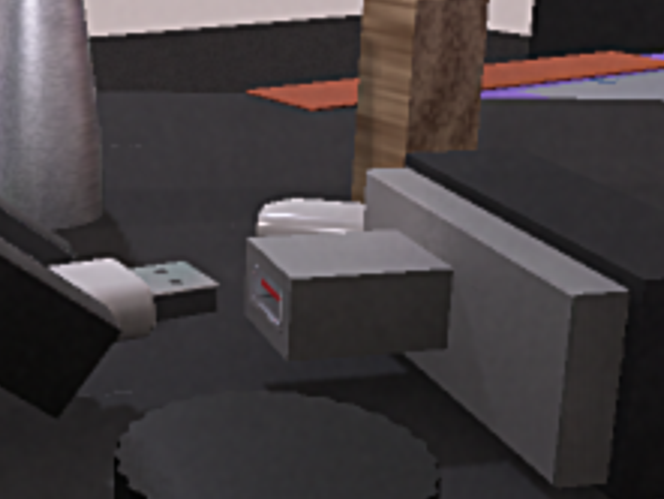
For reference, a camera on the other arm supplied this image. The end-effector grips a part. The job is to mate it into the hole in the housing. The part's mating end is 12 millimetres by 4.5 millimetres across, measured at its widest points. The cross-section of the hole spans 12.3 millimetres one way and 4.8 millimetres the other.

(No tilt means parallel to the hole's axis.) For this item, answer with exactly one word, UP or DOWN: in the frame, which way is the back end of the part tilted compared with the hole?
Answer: DOWN
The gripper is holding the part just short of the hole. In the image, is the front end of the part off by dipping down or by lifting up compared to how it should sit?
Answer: up
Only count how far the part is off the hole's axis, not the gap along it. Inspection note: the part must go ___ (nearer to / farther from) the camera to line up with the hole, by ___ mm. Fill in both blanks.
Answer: Nearer to, 4.1 mm
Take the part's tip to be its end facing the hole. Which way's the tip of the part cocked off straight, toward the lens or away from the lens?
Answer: Away
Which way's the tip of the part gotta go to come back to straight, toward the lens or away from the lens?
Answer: Toward
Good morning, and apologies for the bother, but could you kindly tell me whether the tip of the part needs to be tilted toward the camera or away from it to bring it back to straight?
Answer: Toward
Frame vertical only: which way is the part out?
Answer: Toward the top
